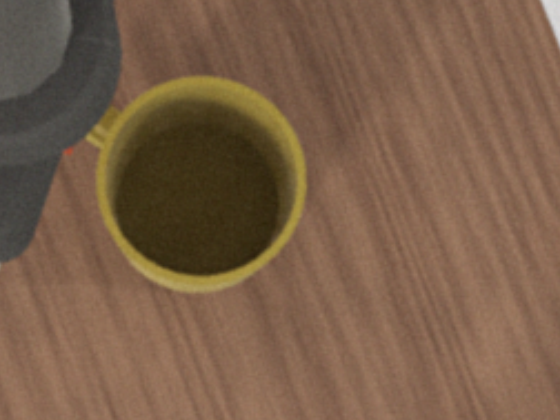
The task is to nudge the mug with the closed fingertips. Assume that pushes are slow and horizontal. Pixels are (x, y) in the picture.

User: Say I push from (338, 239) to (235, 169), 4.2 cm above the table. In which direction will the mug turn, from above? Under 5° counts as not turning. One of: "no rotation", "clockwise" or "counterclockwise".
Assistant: counterclockwise
